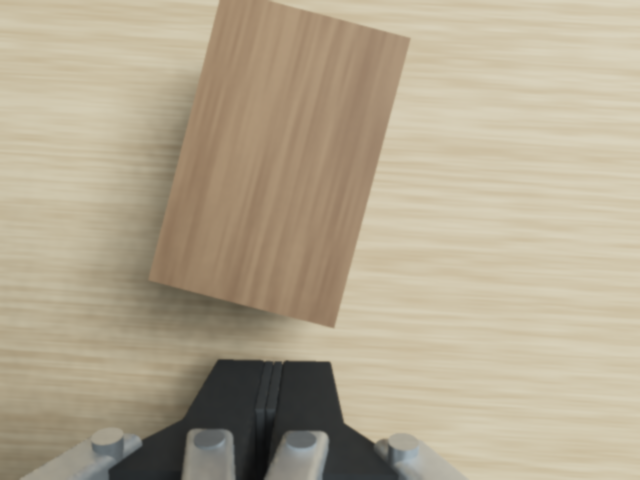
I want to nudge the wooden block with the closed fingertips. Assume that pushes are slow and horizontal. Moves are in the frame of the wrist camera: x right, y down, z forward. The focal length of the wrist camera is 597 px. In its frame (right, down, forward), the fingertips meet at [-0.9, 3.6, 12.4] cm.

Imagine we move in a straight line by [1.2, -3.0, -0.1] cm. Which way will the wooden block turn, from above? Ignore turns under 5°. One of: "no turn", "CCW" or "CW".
CCW
